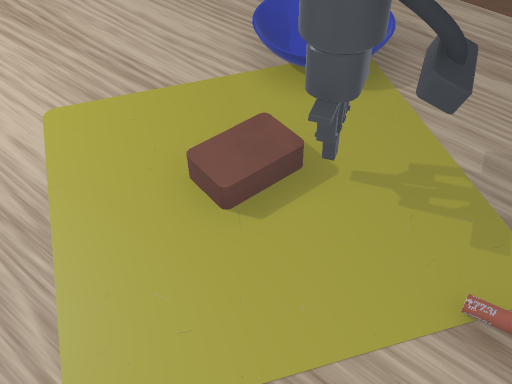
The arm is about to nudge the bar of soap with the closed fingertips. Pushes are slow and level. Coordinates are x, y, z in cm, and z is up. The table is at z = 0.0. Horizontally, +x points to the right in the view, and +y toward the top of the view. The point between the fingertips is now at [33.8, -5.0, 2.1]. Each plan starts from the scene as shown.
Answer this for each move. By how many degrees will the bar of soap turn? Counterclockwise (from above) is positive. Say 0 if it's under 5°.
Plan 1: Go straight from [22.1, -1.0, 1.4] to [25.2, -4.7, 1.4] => 21
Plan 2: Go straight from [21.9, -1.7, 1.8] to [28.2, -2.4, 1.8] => -29
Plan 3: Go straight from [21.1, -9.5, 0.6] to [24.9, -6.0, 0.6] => 0
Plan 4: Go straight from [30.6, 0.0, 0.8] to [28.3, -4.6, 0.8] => -16
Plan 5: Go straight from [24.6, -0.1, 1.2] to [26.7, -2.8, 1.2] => -15
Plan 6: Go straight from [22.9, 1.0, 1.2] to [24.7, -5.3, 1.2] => 31
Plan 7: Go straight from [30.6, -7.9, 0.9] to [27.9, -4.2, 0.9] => 25
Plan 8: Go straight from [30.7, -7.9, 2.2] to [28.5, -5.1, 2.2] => 15
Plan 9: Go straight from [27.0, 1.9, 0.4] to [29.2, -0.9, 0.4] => -19
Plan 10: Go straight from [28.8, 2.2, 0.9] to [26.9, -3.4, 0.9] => 0
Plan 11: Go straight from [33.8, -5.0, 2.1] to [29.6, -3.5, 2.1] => 11
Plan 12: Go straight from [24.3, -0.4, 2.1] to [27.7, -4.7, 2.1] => -25
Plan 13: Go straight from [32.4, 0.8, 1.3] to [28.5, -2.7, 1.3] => 0
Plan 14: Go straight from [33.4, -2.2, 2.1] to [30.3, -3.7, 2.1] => 0
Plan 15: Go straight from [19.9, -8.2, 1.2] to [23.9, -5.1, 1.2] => -9
